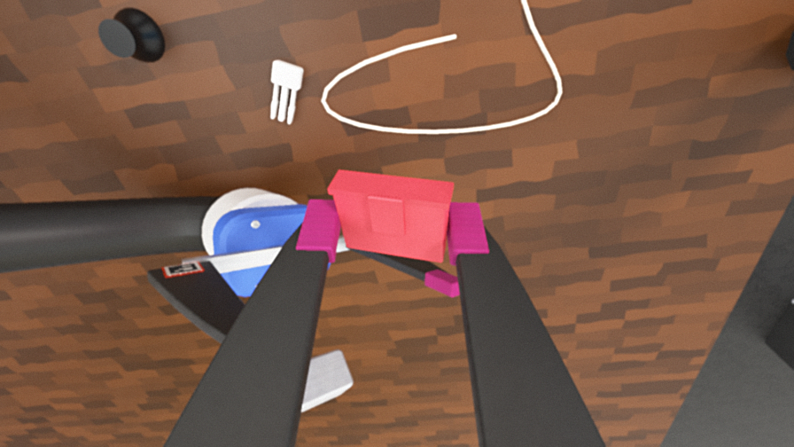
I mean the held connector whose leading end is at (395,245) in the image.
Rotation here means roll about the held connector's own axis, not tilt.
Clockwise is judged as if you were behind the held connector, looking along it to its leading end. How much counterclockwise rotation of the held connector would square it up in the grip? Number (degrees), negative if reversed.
13
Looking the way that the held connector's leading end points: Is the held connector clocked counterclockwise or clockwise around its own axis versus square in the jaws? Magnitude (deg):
13 degrees clockwise
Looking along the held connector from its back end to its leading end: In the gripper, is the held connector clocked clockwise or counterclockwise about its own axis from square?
clockwise
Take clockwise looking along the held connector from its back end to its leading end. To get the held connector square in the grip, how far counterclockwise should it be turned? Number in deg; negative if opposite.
13
